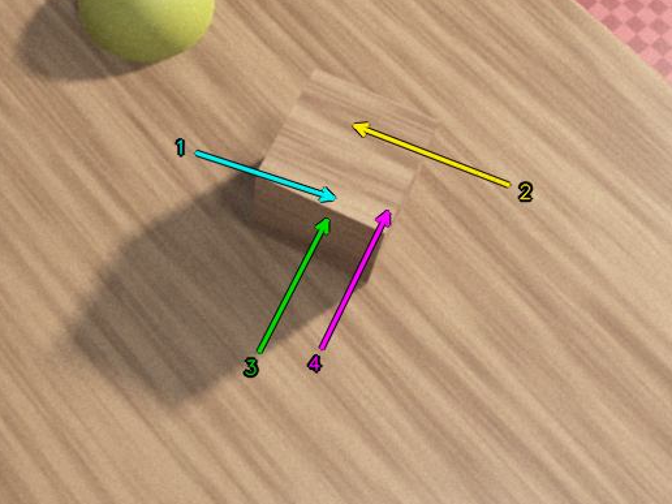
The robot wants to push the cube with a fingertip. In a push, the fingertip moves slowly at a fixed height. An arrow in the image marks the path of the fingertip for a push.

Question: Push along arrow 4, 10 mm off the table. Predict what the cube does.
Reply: It slides, and turns counterclockwise by about 30° (seen from above).

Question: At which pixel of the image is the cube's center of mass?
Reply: (342, 178)

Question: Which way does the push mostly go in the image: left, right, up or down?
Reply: up

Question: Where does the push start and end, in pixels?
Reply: From (321, 347) to (387, 213)
